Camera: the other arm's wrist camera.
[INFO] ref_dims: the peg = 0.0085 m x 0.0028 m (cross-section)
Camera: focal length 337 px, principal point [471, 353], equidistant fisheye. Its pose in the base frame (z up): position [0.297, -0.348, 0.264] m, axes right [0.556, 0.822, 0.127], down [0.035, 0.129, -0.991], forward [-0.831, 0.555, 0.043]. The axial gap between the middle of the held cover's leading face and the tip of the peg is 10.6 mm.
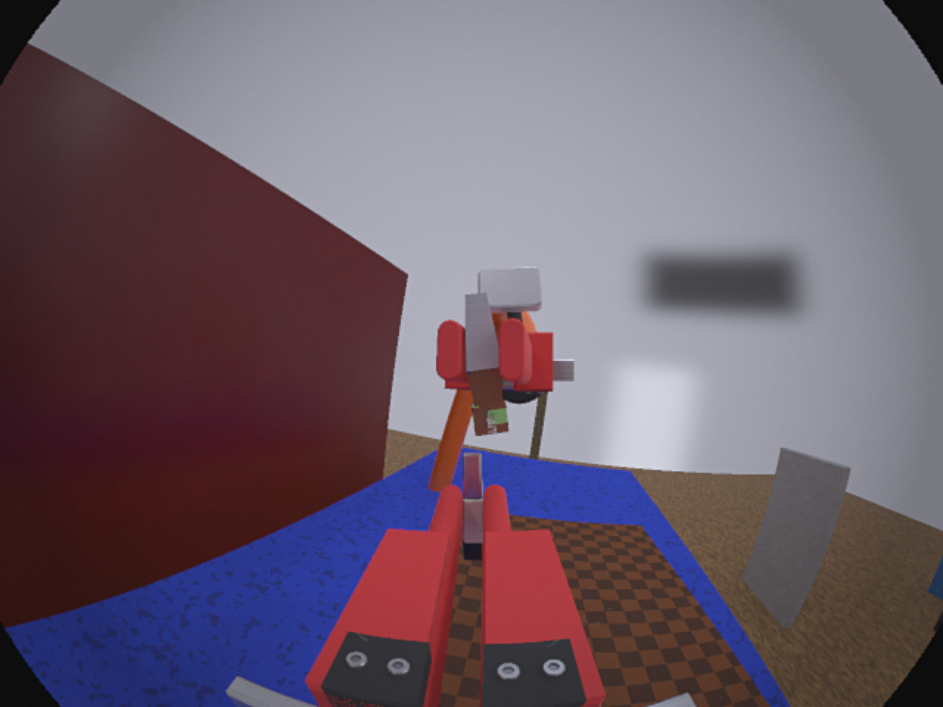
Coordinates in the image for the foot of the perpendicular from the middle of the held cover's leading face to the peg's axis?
[471, 429]

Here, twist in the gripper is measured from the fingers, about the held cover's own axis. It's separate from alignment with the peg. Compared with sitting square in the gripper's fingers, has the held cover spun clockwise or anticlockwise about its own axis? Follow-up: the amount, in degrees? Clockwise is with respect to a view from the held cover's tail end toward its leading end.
Anticlockwise, 17°

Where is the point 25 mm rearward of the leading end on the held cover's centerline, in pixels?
[484, 373]

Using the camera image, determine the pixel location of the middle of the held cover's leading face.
[491, 430]

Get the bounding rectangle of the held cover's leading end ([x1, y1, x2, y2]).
[474, 425, 509, 436]

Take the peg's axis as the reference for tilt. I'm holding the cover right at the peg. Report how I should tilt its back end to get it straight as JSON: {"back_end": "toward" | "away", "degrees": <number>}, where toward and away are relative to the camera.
{"back_end": "away", "degrees": 10}

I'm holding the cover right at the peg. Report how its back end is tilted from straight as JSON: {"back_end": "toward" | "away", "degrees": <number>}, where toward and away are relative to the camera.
{"back_end": "toward", "degrees": 10}

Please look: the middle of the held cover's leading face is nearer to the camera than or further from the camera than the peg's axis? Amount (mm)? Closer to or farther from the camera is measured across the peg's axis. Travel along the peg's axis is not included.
Hard to tell from this view: probably between 11.0 mm nearer and 0.0 mm. A closer look or another angle would help.

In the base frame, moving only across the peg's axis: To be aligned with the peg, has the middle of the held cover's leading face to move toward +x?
No

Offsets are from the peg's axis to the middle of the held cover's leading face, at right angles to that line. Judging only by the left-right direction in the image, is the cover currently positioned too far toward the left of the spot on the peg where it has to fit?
No

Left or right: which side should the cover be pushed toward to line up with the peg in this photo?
left

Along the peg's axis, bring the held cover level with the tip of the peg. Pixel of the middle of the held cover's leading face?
[491, 454]

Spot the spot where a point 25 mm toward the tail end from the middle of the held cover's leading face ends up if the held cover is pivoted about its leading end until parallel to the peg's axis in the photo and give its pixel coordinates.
[490, 371]

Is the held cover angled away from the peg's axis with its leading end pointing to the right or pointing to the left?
Right

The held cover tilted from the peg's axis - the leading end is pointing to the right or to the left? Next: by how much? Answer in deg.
Right, 5°

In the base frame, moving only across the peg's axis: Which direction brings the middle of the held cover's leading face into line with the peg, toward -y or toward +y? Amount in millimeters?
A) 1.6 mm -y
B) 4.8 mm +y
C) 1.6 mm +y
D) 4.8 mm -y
D

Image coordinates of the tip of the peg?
[472, 453]

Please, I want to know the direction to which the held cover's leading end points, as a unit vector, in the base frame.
[0.00, 0.29, -0.96]

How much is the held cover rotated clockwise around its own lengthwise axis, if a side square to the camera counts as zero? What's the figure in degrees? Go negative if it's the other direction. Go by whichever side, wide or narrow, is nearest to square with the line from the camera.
-4

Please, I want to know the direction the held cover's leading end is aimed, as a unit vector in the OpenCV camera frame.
[0.12, 0.99, 0.12]

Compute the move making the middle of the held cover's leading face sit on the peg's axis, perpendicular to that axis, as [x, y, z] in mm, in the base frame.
[-7.5, -4.8, -1.2]
